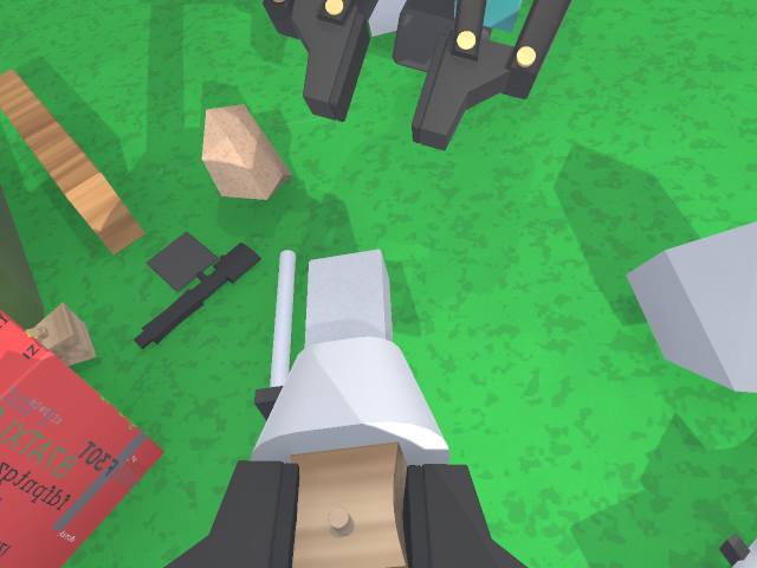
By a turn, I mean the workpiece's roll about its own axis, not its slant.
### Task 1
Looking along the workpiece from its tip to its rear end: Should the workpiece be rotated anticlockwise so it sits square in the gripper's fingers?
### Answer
yes
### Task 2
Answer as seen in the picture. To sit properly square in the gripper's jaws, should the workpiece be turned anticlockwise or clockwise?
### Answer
clockwise
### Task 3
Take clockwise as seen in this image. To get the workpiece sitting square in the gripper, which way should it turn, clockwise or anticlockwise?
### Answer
clockwise
